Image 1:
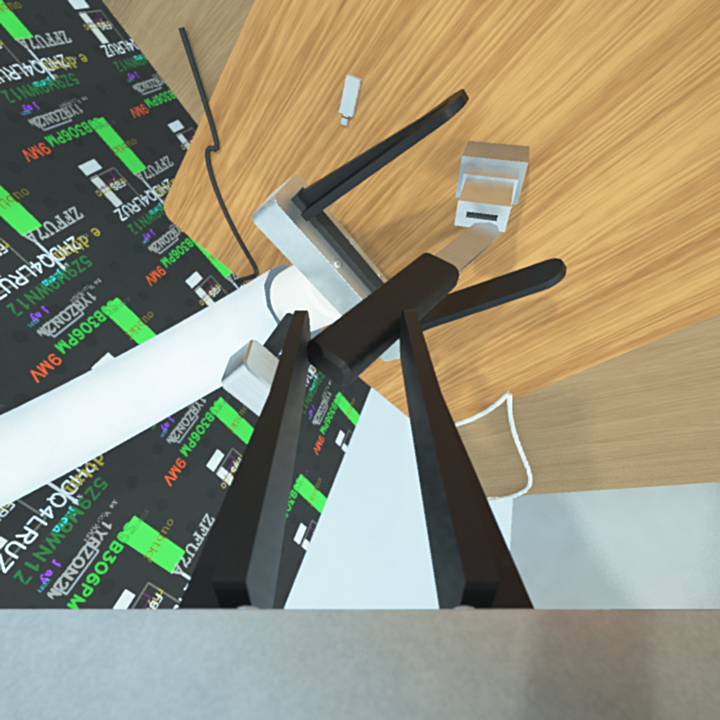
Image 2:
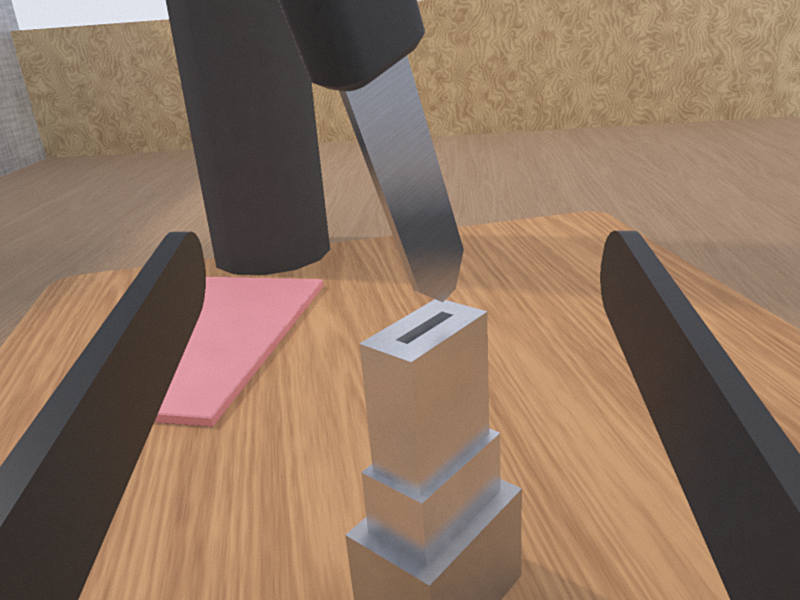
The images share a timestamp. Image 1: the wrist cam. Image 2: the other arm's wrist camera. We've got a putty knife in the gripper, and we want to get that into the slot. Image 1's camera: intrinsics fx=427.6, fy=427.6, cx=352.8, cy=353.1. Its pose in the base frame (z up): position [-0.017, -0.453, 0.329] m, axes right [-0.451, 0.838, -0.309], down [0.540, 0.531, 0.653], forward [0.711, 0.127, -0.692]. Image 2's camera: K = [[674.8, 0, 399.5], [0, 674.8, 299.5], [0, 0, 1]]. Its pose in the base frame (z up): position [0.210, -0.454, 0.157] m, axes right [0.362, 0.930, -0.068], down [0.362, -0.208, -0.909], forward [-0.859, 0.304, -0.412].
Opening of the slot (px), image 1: (481, 216)
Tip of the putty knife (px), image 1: (493, 224)
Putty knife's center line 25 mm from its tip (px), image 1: (471, 242)
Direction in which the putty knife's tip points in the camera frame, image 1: [0.63, -0.55, 0.55]
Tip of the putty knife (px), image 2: (447, 295)
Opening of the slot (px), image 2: (425, 327)
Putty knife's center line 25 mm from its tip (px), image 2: (419, 209)
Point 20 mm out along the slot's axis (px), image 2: (420, 245)
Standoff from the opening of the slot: 5.6 mm
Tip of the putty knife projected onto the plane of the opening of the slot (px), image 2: (448, 316)
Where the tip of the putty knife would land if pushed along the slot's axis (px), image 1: (494, 220)
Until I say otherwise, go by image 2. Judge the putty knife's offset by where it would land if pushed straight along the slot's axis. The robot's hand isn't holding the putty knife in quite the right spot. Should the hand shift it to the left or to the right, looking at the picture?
It should shift it to the left.
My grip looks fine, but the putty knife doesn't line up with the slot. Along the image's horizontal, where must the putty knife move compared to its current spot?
To the left of it.
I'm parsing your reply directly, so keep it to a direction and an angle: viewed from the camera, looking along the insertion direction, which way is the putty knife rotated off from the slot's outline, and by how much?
clockwise 6°
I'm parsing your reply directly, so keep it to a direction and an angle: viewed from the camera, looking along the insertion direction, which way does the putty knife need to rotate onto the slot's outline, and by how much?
counterclockwise 6°
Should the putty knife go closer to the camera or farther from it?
Closer
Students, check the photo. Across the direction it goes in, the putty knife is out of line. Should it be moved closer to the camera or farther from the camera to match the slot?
Closer
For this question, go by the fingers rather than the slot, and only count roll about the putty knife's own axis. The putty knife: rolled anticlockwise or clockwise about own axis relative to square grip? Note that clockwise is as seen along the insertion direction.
Clockwise
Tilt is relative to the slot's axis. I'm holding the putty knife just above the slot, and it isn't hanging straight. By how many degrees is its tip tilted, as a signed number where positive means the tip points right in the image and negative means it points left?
12°
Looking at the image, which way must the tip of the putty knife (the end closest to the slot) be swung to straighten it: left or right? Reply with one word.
left
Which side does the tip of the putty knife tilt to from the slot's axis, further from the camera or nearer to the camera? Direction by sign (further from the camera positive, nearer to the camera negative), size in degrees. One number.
17
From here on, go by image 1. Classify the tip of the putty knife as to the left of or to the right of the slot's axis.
Right
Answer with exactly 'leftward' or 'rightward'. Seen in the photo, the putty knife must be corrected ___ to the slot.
leftward
